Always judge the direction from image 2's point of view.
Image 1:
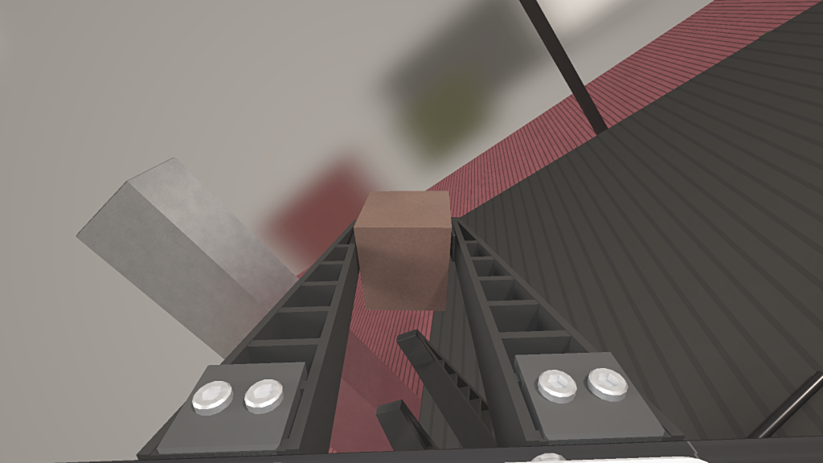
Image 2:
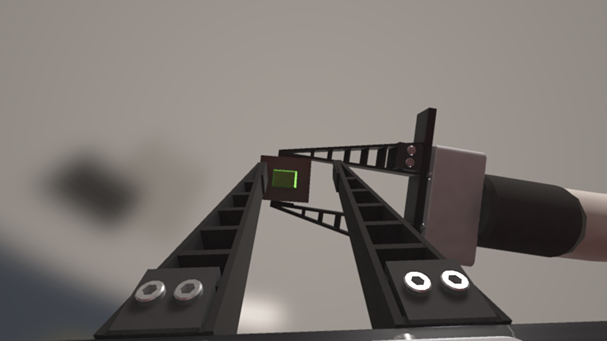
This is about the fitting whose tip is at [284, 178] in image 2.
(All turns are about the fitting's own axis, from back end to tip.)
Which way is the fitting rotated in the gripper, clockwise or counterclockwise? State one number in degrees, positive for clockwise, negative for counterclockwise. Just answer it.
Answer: -5
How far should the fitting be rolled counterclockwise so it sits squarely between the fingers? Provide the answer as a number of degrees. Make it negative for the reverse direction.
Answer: -5
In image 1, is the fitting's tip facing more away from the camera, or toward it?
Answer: Away
